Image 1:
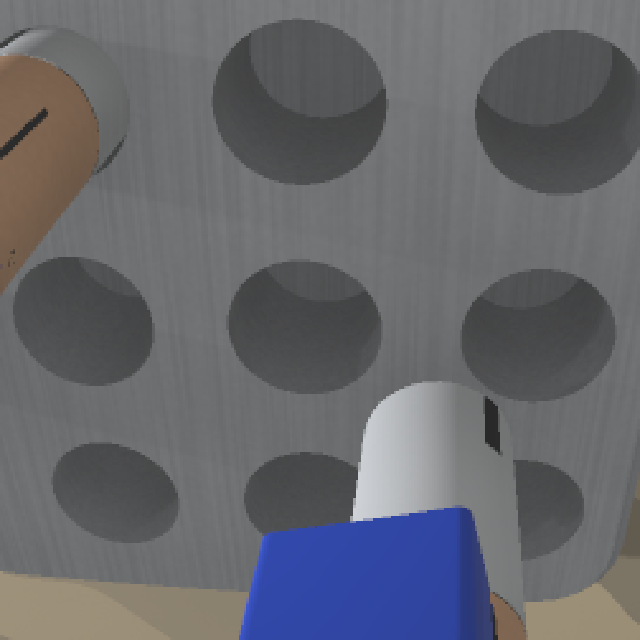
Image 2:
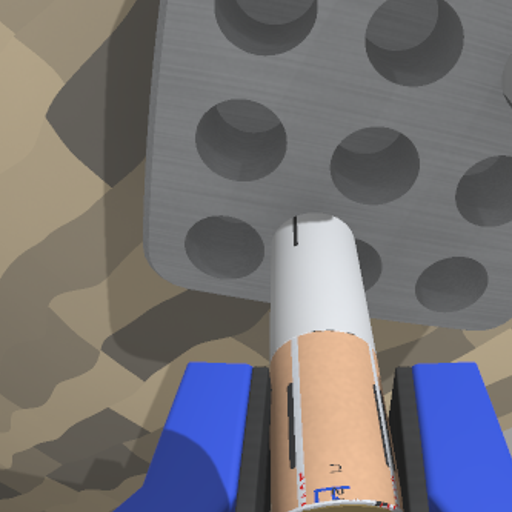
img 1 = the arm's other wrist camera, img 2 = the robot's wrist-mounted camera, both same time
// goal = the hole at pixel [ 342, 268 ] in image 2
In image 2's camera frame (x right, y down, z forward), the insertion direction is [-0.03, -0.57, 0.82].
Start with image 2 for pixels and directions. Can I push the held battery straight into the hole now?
No. Tilt the held battery's back end 3° to the left, pivoting on its tip. Move the held battery 5.2 mm to the right and 11.3 mm further from the camera. Then guide it straight in.
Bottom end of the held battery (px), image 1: (437, 442)
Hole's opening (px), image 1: (538, 338)
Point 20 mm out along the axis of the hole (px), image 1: (560, 467)
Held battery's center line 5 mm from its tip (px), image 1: (436, 473)
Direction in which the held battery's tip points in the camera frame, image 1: [0.03, -0.52, 0.86]
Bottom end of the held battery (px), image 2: (313, 246)
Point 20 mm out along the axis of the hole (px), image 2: (347, 346)
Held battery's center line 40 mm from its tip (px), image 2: (331, 453)
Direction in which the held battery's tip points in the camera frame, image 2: [-0.08, -0.56, 0.82]
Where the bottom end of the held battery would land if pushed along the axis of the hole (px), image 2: (313, 222)
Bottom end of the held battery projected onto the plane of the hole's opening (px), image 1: (437, 400)
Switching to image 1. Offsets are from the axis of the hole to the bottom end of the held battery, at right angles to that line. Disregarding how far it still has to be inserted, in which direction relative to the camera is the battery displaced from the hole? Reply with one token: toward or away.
away
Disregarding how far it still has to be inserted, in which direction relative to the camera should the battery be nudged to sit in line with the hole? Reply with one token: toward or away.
toward
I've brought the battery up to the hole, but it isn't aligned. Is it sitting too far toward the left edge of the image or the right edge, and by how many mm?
The left edge, 10.7 mm
